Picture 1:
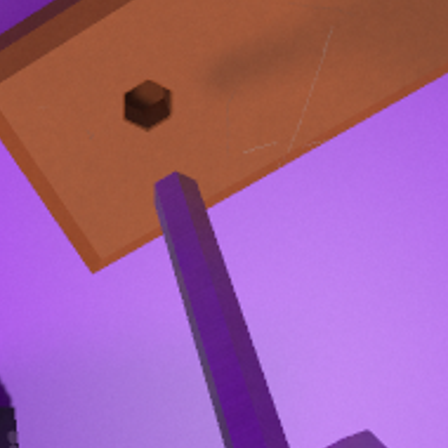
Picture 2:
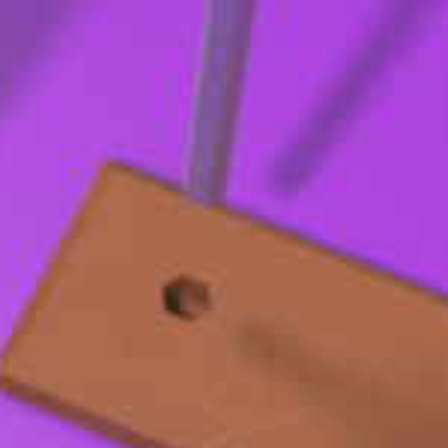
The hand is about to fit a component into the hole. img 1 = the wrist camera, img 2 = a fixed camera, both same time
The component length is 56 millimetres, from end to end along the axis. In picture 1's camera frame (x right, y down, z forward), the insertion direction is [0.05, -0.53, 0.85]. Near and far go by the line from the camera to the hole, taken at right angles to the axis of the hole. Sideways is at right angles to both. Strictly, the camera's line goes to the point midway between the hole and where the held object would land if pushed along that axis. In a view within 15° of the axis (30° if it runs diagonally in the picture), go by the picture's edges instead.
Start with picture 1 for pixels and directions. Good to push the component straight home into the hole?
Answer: Yes. It's lined up and straight, so slide it straight in.
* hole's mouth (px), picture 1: (147, 105)
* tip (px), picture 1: (174, 191)
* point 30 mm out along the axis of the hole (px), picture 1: (199, 266)
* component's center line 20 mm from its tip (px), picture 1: (215, 318)
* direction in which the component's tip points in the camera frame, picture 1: [0.05, -0.53, 0.85]
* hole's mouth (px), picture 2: (187, 297)
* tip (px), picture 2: (203, 190)
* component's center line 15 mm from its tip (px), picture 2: (218, 86)
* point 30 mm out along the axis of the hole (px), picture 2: (214, 109)
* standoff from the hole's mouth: 17.8 mm
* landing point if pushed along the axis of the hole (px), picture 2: (188, 295)
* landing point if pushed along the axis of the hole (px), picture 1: (146, 103)
